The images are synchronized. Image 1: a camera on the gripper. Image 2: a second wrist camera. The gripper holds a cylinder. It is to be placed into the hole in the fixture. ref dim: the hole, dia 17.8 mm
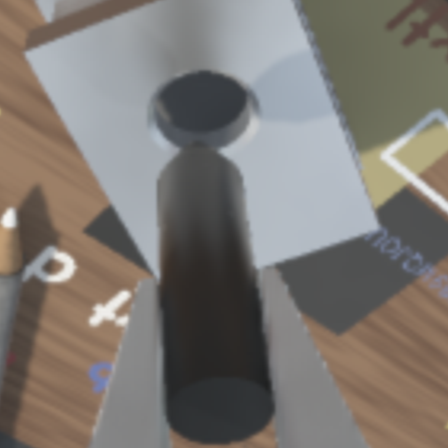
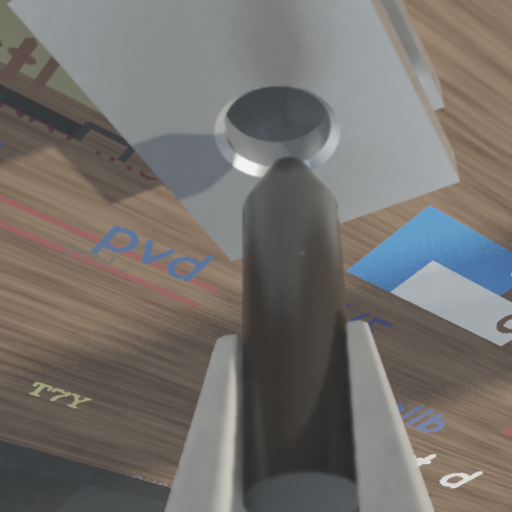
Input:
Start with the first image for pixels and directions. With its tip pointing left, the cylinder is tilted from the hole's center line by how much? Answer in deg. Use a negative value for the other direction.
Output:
0

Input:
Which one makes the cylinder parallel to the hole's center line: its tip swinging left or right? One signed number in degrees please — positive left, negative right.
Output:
0

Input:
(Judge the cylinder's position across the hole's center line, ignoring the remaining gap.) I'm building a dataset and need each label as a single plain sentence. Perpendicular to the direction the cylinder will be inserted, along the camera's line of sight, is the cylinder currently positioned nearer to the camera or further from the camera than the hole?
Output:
It is positioned further from the camera.

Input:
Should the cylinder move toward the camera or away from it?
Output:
toward
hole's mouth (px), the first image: (203, 116)
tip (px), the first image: (197, 154)
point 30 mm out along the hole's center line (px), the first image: (213, 225)
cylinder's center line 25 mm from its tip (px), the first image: (205, 252)
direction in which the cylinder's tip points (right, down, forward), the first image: [-0.09, -0.61, 0.79]
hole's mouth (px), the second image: (277, 134)
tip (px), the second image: (288, 170)
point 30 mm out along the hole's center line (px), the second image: (283, 276)
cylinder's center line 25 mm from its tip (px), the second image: (294, 296)
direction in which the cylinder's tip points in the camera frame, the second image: [-0.07, -0.79, 0.61]
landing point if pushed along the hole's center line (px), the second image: (286, 127)
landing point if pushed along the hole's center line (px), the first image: (194, 122)

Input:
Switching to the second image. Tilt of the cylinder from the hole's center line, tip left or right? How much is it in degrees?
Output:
0 degrees

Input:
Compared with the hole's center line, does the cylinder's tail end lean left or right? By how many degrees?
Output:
0 degrees
